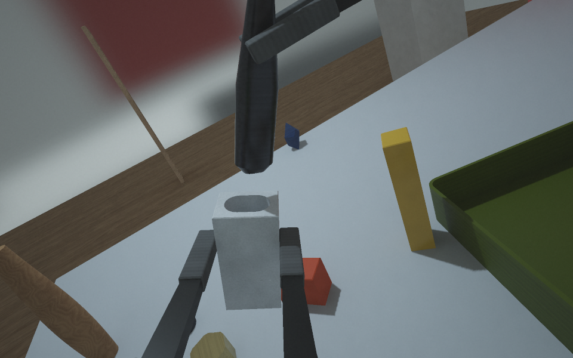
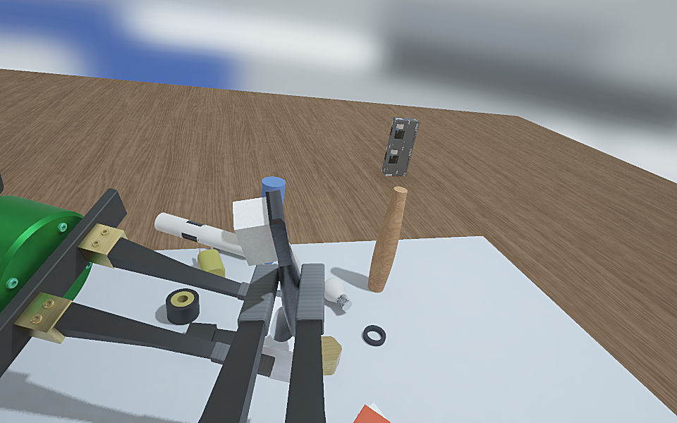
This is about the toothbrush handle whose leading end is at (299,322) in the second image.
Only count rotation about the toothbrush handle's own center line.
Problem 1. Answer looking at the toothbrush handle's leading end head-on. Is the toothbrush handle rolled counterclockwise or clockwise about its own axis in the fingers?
clockwise
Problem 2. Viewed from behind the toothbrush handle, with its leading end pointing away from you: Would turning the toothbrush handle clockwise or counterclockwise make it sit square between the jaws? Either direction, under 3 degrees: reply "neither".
clockwise
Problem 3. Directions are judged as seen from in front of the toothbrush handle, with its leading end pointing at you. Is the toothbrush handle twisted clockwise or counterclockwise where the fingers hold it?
clockwise
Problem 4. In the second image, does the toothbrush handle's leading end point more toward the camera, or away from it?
away
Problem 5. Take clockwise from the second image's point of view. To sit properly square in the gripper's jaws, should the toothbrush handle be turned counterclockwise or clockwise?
clockwise
